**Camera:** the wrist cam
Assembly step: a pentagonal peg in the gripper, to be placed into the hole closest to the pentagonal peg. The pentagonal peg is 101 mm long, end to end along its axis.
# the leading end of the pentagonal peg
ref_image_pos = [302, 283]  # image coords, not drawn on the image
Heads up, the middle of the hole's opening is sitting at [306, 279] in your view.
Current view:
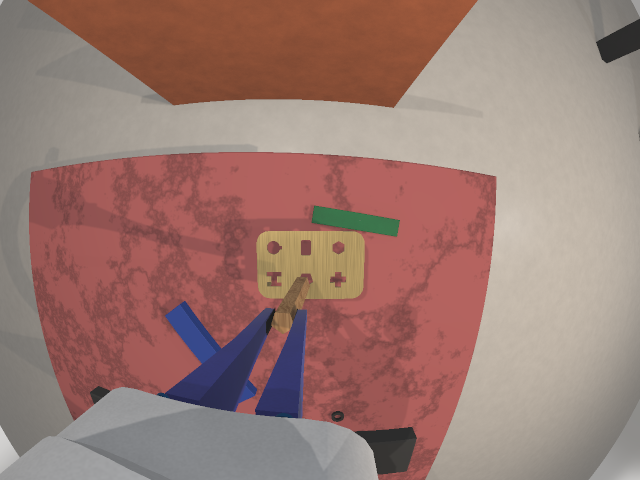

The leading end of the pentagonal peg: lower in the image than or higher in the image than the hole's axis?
Higher
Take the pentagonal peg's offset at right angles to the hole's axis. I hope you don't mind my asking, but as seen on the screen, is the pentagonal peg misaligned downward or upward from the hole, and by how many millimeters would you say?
Upward, 4 mm
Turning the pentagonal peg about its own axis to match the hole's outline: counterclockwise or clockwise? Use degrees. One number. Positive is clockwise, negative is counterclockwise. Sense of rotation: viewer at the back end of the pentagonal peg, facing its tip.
-1
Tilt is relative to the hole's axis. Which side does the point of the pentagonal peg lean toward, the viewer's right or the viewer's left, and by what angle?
The viewer's right, 5°
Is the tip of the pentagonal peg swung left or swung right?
It's swung right.
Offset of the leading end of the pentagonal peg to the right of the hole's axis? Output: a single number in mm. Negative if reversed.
-3
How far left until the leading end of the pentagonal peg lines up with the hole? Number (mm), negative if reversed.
-3
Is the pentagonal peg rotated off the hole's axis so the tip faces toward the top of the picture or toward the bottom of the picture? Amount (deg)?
0°
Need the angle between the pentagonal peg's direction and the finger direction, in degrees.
3°
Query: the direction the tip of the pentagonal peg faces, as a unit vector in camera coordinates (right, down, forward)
[0.06, -0.10, 0.99]
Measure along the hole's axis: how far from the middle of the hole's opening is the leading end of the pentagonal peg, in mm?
Can't tell exactly when looking along the axis: probably 9 to 41 mm. A look from the side would help.
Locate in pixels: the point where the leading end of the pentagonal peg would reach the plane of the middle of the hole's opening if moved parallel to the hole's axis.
[303, 275]
